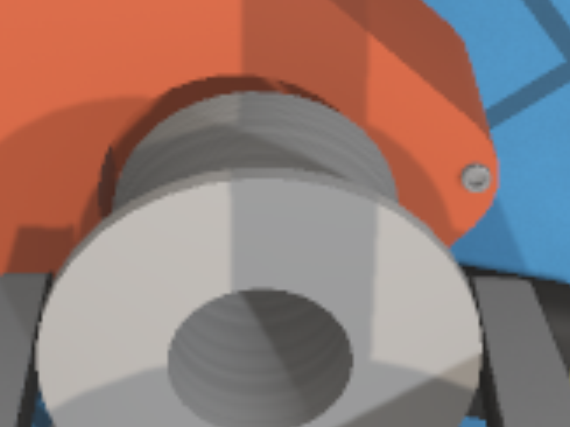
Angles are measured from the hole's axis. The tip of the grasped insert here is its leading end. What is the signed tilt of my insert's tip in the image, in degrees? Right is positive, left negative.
-2°

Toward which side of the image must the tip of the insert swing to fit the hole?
Right

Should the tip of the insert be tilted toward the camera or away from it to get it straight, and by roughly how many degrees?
Away from the camera, 3°

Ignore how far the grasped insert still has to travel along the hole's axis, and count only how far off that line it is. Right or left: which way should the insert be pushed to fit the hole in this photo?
It should be pushed to the left.

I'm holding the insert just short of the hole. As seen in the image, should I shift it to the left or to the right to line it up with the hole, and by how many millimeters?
To the left, 2.3 mm
